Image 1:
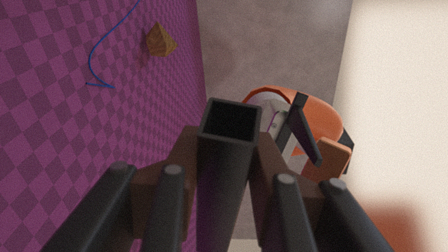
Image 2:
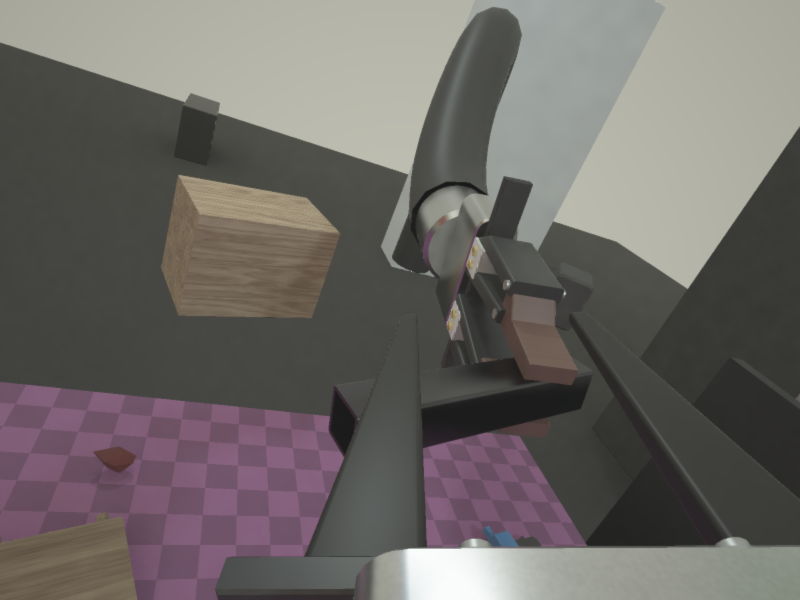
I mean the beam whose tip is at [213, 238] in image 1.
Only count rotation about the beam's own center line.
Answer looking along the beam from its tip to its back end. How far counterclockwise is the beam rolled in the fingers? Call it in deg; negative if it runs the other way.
8

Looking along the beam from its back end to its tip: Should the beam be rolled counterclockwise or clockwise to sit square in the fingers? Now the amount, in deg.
counterclockwise, 8 degrees
